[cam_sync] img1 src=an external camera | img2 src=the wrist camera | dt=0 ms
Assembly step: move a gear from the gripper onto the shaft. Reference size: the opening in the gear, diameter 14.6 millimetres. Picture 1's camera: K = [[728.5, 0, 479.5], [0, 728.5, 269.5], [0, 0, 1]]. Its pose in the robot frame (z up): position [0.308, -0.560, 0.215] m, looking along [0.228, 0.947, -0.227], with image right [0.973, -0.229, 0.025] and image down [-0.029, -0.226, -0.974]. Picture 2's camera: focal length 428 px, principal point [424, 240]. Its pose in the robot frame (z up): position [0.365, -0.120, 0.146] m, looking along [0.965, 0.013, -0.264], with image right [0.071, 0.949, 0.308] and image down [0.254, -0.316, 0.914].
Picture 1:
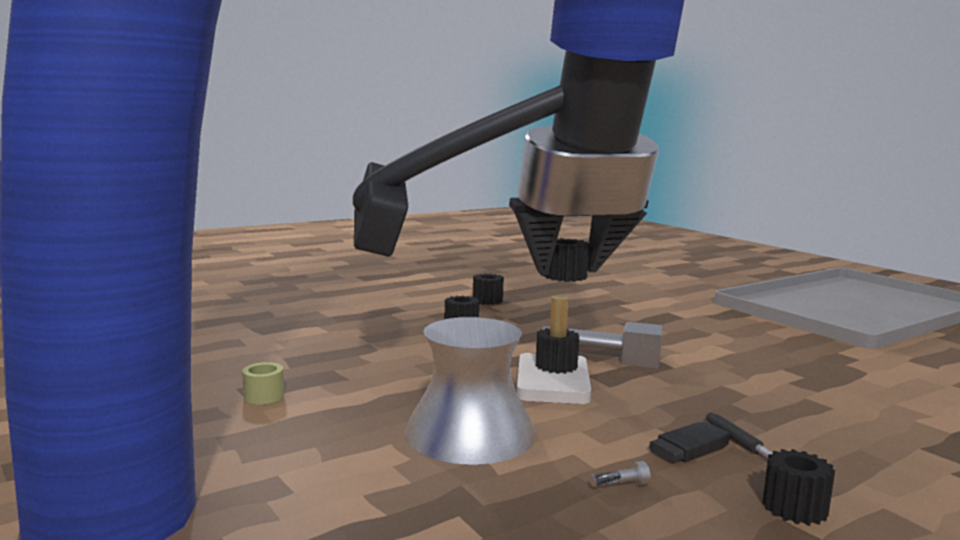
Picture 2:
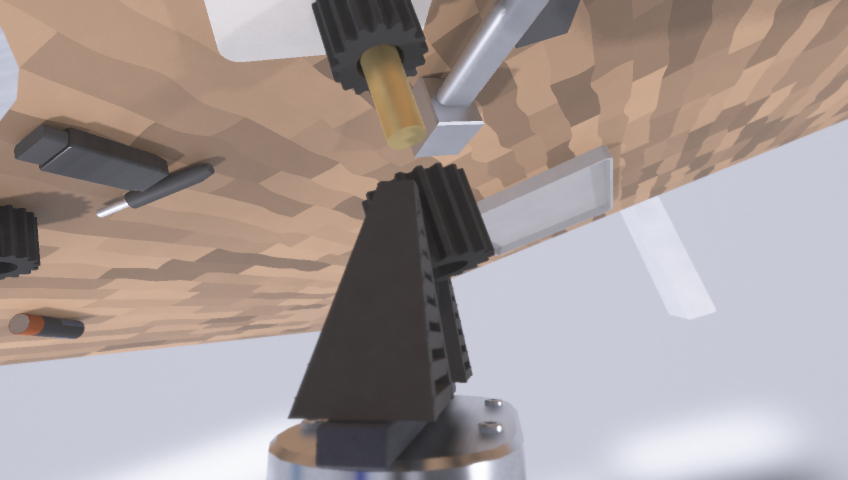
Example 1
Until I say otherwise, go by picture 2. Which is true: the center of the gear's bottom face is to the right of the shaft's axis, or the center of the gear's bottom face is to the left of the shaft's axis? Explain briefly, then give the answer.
Leading end at [414, 191], shaft at [407, 137]
Gap along the axis ≈ 14.8 mm
Pushed straight on, it lands at [398, 144]
Its miss has a component of 10.6 px to the left
Scale that way ≈ 3.6 px/mm
Offset = 10.6 / 3.6 = 2.9 mm
Answer: left

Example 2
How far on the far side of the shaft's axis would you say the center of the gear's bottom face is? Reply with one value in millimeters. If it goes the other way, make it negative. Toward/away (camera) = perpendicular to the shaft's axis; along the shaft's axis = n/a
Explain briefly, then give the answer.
Picture 2: leading end at [414, 191], shaft at [407, 137]
Picture 1: leading end at [565, 276], shaft at [559, 297]
Let g be the gap along the axis, d the offset away from picture 2's camera, and s the offset to the right in picture 2
s ≈ -3.0 mm
In picture 2 it looks 13.8 mm out along the axis: 0.88 g + 0.48 d + 0.01 s = 13.8
In picture 1 it looks 2.7 mm across the axis (right is positive): 0.92 d - 0.38 s = 2.7
Solving: g = 14.8 mm, d = 1.7 mm
Answer: 1.7
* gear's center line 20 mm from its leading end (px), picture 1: [566, 247]
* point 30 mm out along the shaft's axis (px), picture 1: [562, 253]
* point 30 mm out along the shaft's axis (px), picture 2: [441, 237]
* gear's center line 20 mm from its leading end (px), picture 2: [437, 259]
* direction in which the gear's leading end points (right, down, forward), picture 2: [-0.31, -0.91, 0.27]
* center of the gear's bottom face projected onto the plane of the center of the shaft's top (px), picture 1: [564, 298]
